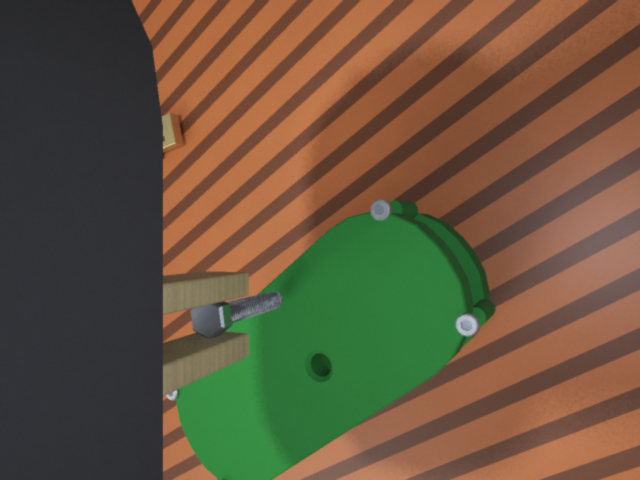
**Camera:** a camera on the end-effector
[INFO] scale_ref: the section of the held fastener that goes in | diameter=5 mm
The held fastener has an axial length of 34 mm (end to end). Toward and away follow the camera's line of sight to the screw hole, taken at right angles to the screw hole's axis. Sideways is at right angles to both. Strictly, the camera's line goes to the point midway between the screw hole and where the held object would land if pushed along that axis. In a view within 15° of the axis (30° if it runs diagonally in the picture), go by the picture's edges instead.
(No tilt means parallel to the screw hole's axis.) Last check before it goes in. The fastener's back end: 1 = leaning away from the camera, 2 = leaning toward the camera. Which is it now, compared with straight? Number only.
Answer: 2
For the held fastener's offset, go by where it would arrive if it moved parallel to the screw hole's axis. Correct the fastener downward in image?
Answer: Yes
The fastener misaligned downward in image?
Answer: No
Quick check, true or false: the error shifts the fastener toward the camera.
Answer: False
